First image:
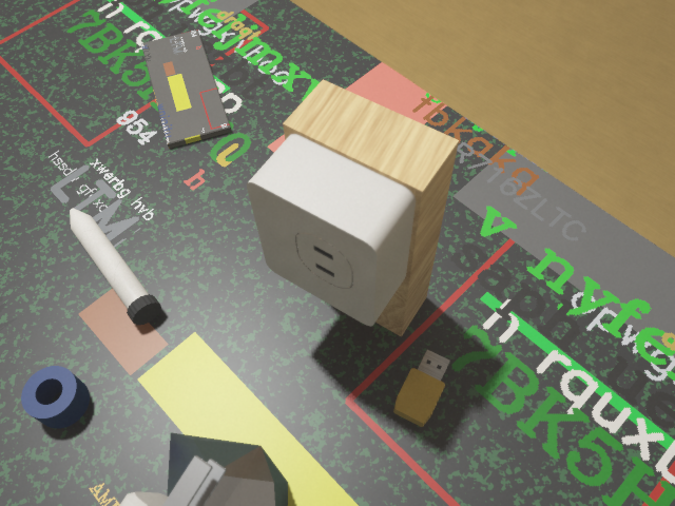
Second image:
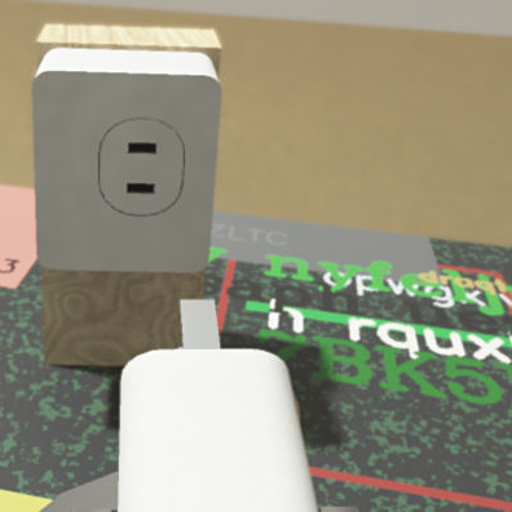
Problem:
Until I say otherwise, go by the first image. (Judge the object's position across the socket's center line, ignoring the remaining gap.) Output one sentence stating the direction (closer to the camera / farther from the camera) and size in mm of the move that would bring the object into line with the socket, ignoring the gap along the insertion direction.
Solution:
Move it 3 mm farther from the camera.
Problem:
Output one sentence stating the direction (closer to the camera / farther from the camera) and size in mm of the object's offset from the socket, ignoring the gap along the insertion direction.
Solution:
The object is 3 mm closer to the camera.
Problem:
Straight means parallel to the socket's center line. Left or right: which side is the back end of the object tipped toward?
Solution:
Right
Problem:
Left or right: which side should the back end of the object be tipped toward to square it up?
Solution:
Left
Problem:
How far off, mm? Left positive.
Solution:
-10 mm
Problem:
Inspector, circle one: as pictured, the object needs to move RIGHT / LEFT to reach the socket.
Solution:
Left
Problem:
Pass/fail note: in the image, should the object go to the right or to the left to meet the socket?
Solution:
To the left
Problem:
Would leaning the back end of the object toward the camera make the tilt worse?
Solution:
No
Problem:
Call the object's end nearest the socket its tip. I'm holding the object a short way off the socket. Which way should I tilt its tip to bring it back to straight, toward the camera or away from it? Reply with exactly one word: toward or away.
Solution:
away
